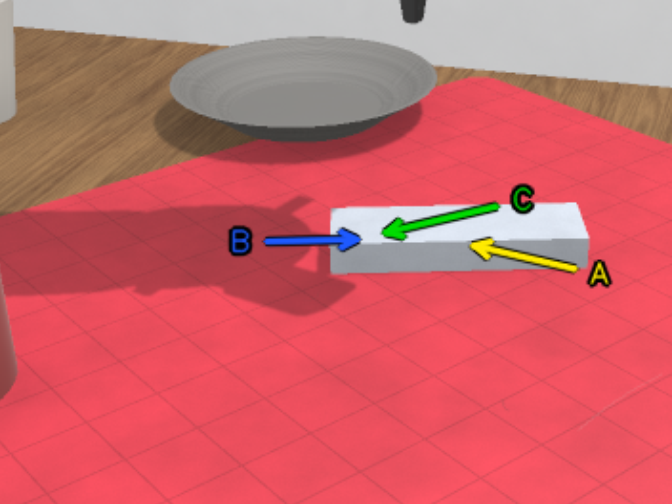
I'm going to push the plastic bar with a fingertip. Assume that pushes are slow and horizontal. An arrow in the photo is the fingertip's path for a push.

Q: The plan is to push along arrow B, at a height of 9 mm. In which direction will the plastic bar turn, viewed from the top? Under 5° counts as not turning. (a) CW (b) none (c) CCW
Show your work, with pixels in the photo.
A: The push goes from (267, 241) to (356, 239).
In the photo, it goes mostly right.
The center of mass is at (456, 237).
The push's line passes through the center of mass.
Pushing right, through the center of mass, slides it with almost no turn.
Answer: b
